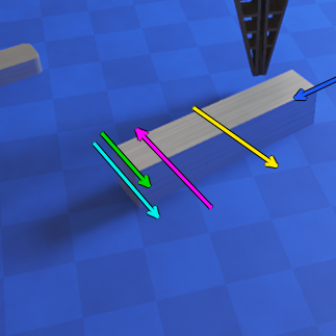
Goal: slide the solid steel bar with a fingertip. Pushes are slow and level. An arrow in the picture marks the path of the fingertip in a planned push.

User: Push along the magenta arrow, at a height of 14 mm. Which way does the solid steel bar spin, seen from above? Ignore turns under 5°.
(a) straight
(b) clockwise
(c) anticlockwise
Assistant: b
